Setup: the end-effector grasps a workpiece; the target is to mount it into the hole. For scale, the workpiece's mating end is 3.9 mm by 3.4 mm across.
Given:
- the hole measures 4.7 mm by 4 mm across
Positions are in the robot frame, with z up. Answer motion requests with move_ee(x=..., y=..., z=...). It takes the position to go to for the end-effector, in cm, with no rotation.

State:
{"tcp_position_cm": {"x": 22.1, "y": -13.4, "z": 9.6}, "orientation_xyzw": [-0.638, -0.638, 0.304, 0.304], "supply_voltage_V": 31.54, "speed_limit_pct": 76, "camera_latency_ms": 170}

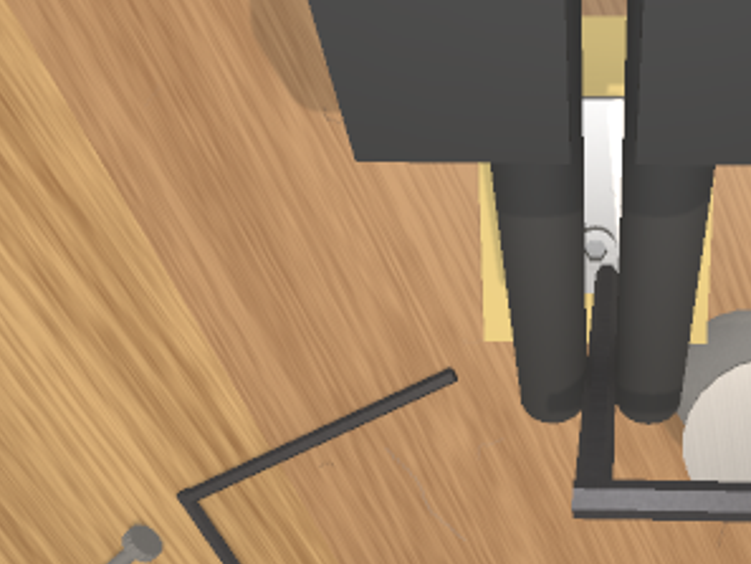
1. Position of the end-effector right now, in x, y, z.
{"x": 22.1, "y": -13.4, "z": 9.6}
